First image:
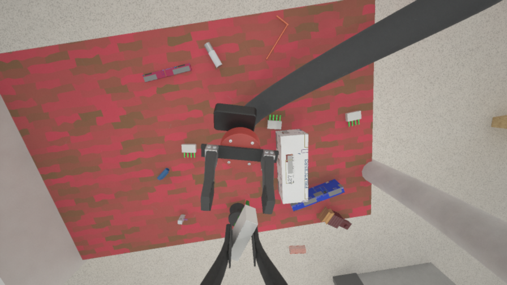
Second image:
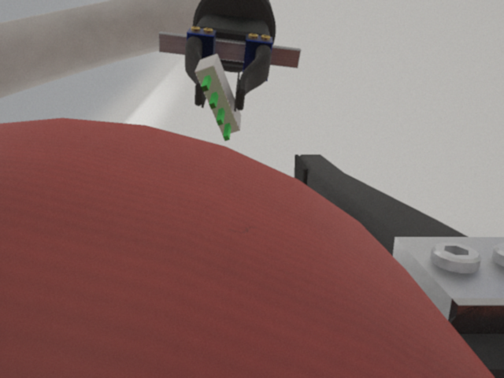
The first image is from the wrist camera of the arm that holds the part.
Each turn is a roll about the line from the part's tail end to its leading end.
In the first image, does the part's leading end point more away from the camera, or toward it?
away

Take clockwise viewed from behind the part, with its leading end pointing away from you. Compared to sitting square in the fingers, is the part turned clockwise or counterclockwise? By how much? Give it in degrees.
clockwise, 26°

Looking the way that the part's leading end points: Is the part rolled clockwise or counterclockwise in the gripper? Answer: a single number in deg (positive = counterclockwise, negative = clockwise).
-26
